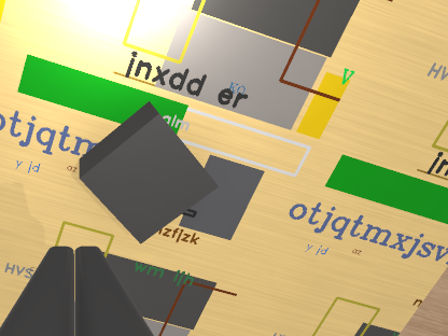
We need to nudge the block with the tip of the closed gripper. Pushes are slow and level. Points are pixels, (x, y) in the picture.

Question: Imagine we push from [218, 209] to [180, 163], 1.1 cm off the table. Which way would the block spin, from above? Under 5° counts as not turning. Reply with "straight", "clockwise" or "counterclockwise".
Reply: counterclockwise

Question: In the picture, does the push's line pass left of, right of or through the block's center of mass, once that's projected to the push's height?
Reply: Right of it
